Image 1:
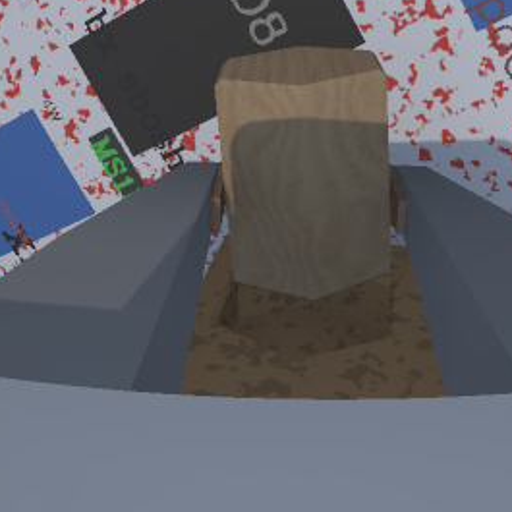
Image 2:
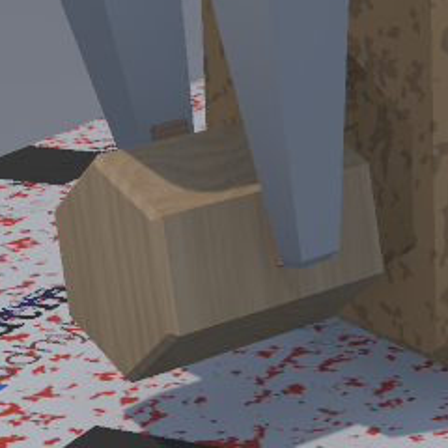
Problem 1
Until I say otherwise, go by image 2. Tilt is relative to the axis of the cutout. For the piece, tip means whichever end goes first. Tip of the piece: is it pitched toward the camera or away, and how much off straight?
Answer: Away, 4°

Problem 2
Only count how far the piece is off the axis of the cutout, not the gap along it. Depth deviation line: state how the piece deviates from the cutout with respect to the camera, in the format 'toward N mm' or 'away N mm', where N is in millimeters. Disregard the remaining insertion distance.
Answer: away 2.1 mm

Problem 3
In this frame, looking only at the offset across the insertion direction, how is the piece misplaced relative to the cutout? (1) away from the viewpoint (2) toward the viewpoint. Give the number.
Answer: 1

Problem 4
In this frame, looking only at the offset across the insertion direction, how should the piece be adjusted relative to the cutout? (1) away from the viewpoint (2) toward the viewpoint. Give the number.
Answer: 2

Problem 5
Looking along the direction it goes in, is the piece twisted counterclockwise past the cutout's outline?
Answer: Yes.

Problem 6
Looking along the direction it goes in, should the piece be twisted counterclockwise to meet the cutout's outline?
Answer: No.

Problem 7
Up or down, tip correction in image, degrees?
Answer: Down 2°

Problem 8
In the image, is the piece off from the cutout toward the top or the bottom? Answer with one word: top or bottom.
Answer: bottom

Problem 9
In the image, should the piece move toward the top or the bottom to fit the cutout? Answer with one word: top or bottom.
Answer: top

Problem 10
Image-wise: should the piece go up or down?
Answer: Up
